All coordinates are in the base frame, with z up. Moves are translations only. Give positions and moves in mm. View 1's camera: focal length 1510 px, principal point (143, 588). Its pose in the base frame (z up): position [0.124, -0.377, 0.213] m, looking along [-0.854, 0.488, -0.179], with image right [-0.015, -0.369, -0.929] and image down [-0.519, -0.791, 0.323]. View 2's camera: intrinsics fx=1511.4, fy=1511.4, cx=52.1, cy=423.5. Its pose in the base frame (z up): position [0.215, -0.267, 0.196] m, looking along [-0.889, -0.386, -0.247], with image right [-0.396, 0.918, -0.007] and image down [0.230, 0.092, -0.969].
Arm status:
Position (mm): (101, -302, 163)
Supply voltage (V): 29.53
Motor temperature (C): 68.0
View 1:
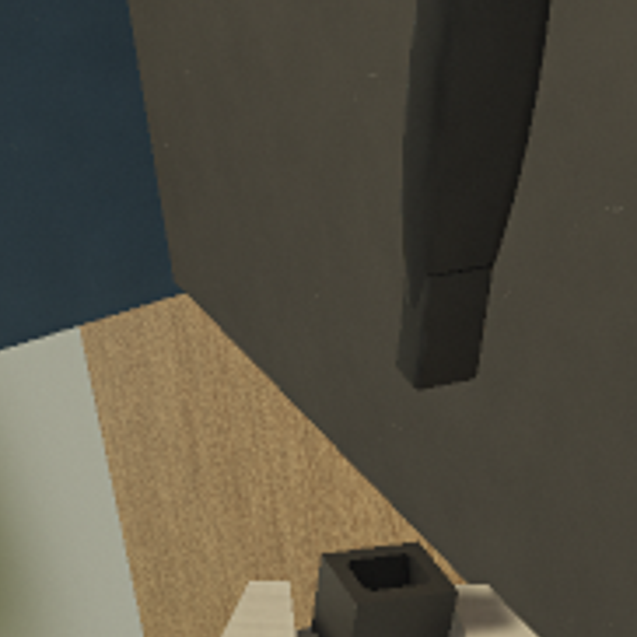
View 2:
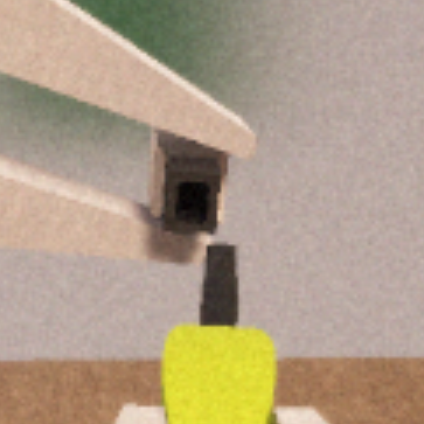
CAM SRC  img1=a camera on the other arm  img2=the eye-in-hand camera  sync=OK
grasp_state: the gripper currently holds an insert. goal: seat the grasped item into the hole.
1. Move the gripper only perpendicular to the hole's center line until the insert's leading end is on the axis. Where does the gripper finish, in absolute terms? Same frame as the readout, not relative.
(103, -304, 166)
